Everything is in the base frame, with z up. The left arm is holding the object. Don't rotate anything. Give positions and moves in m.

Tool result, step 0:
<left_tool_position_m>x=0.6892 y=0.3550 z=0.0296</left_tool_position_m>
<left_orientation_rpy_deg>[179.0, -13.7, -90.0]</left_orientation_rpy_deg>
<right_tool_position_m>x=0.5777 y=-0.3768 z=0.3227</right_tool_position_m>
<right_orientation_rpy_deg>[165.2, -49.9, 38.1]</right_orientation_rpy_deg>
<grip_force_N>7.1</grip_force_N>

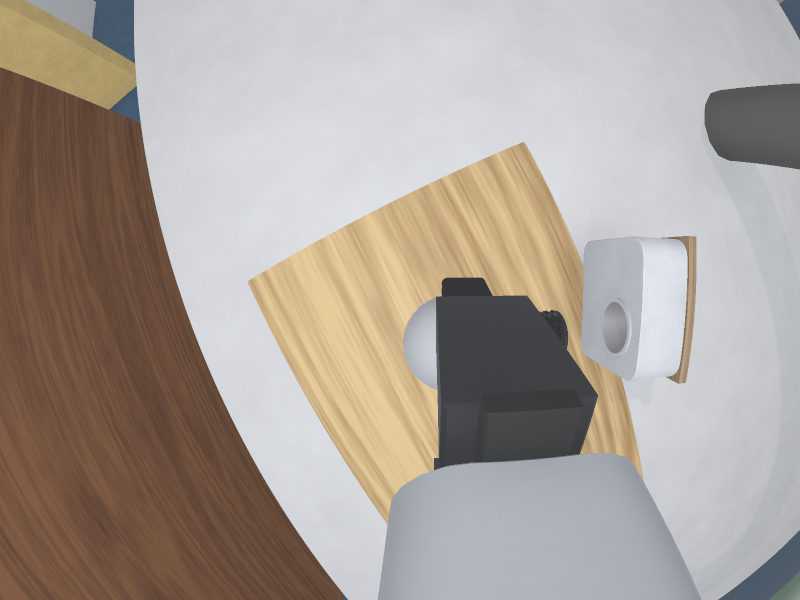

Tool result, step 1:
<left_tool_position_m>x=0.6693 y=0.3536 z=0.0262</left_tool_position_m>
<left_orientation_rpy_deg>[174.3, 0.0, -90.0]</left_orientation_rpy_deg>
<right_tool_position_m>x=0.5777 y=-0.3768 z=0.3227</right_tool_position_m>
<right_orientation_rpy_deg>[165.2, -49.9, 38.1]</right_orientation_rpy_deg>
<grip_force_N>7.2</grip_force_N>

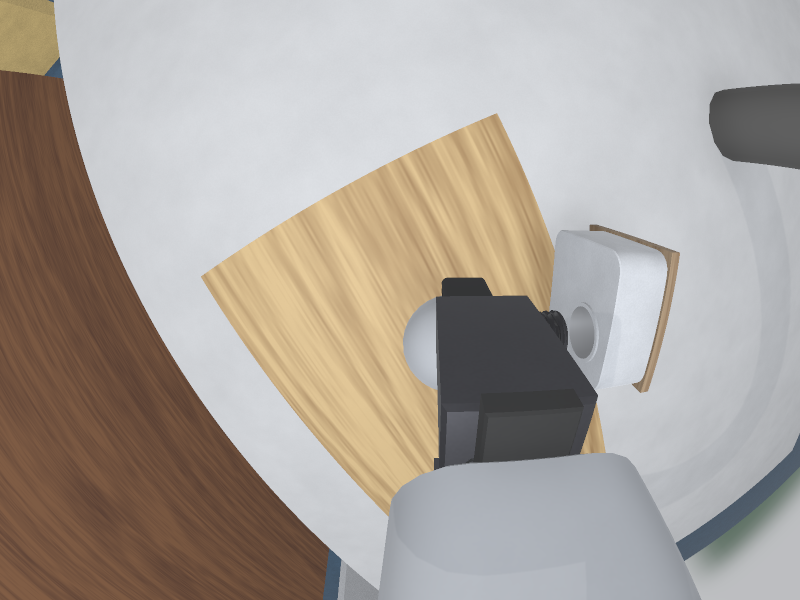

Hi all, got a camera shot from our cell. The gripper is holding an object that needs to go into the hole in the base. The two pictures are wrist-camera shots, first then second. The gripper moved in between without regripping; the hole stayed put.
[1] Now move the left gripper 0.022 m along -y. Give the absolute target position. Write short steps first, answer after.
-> Now at x=0.6693 y=0.3536 z=0.0262
Move by x=0.0000 y=-0.0220 z=0.0000
x: 0.6693 + 0.0000 = 0.6693
y: 0.3536 - 0.0220 = 0.3316
z: 0.0262 + 0.0000 = 0.0262
=> x=0.6693 y=0.3316 z=0.0262

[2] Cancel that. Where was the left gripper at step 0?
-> x=0.6892 y=0.3550 z=0.0296

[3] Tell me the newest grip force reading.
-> 7.2 N
